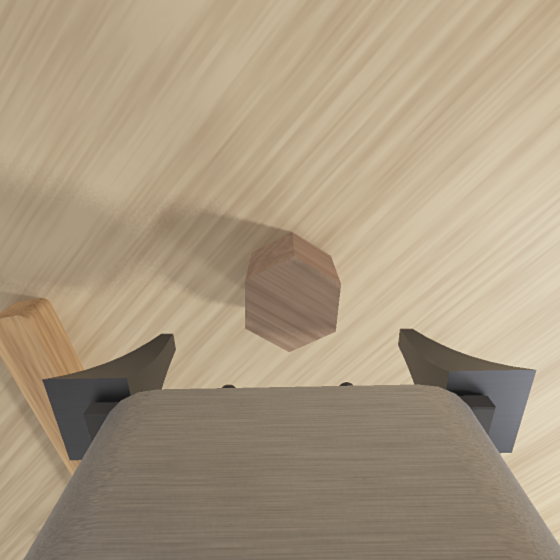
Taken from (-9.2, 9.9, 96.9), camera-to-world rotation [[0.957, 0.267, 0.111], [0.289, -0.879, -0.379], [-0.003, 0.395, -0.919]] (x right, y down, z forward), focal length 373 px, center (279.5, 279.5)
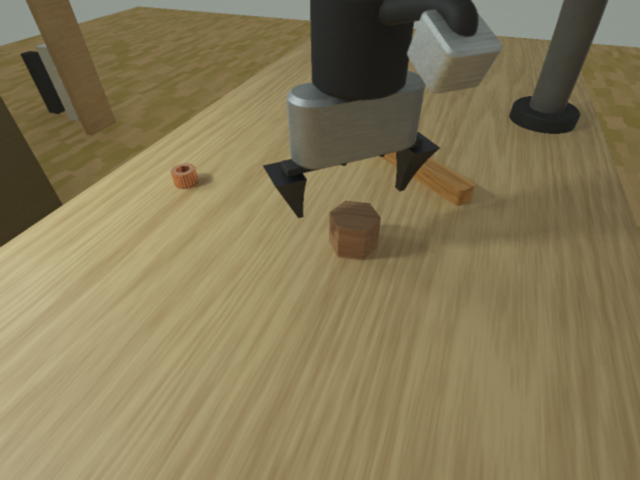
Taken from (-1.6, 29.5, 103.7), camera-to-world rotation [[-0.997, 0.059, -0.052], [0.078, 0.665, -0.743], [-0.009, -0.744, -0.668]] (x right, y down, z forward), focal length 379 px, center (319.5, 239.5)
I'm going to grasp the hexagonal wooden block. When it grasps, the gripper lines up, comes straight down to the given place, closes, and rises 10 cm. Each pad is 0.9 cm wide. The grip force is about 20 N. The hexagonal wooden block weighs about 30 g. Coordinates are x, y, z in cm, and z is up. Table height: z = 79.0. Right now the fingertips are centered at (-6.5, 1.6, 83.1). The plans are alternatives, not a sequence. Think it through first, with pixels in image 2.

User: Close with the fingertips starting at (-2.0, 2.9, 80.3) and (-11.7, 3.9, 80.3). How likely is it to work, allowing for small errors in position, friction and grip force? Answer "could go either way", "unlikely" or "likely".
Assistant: Open fingertips: (304, 236) and (409, 237)
Their height above the table: 1.3 cm
Way in: clear.
The fingers overlap it by 2.2 cm from their tips.
Width at the pads: 4.4 cm
Once gripped, the pads press on it about 10° from head-on.
Weight: about 30 g
Center of mass: (353, 230), 0.6 cm horizontally from the middle of where it's gripped
The pads can hold that.
Answer: likely

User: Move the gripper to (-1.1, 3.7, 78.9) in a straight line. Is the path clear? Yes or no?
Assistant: Path of the gripper's tip: (351, 201) to (295, 254)
Height above the table: 4.1 cm to -0.1 cm
After 3.9 cm, a finger hits the hexagonal wooden block at (369, 203).
Answer: No

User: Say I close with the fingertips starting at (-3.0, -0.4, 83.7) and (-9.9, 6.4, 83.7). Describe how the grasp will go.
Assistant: Open fingertips: (312, 185) and (401, 228)
Their height above the table: 4.7 cm
Way in: clear.
Between the pads: nothing. They close 1.1 cm short of it.
Answer: The fingers miss it, and close on air.

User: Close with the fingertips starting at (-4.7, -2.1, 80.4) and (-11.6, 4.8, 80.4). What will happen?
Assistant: Open fingertips: (328, 202) and (410, 243)
Their height above the table: 1.4 cm
Way in: clear.
The fingers overlap it by 2.2 cm from their tips.
They meet a corner or a slope.
That's too steep for friction to hold.
Answer: It slips out as the fingers close.

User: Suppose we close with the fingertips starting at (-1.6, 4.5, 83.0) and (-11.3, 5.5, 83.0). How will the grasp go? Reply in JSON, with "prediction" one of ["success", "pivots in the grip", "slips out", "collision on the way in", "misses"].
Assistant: Open fingertips: (299, 225) and (413, 226)
Their height above the table: 4.0 cm
Way in: clear.
Between the pads: nothing. They close 0.5 cm short of it.
Answer: {"prediction": "misses"}

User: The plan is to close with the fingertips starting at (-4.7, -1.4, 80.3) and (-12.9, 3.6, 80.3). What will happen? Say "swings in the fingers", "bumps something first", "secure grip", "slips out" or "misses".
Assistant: Open fingertips: (328, 207) and (421, 235)
Their height above the table: 1.3 cm
Way in: clear.
The fingers overlap it by 2.3 cm from their tips.
They meet a corner or a slope.
That's too steep for friction to hold.
Answer: slips out
